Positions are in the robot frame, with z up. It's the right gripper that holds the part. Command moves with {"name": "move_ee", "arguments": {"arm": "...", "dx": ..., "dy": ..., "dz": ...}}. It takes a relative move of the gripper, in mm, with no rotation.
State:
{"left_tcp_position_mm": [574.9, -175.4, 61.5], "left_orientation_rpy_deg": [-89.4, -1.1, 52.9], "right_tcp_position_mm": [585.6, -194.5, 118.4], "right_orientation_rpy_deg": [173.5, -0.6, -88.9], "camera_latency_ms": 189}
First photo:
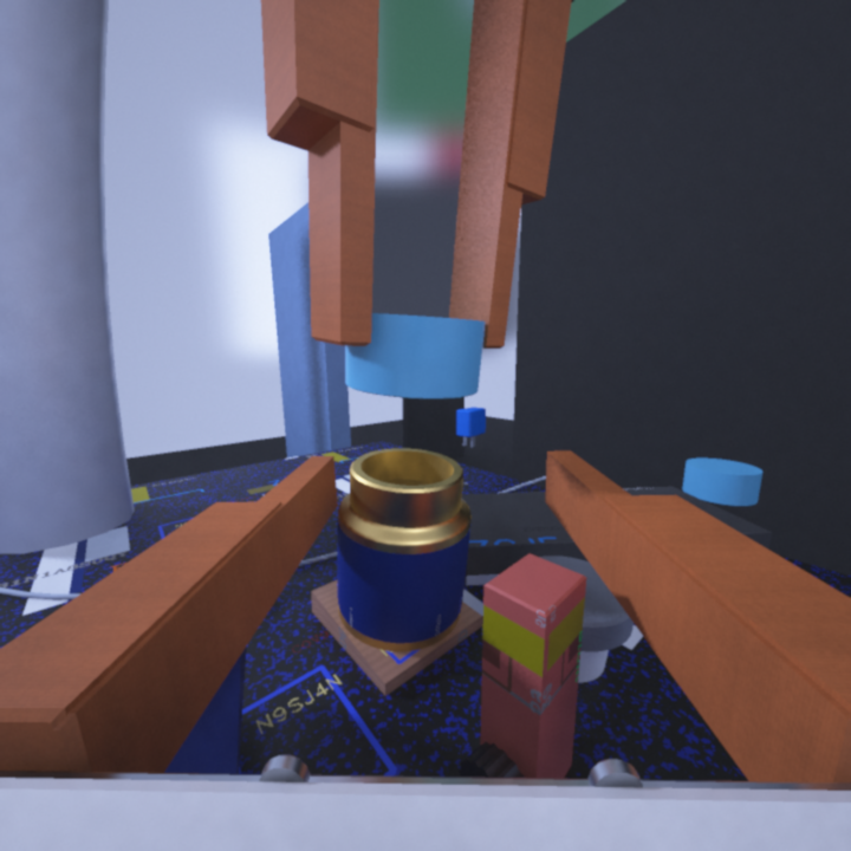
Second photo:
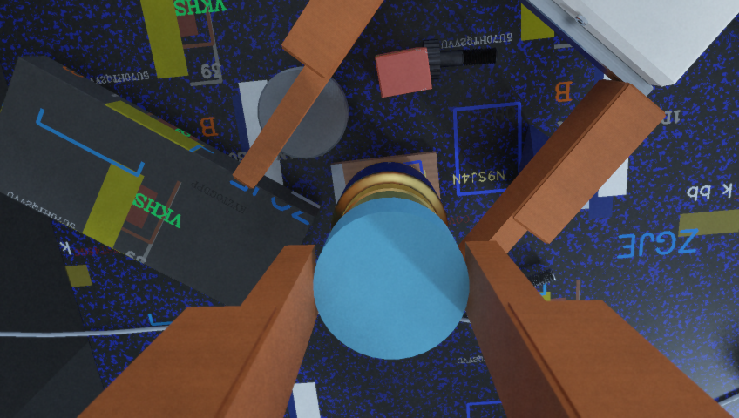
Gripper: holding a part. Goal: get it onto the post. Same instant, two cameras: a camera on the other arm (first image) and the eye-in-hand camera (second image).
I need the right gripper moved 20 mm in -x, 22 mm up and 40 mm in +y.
{"name": "move_ee", "arguments": {"arm": "right", "dx": -20.0, "dy": 40.0, "dz": 22.0}}
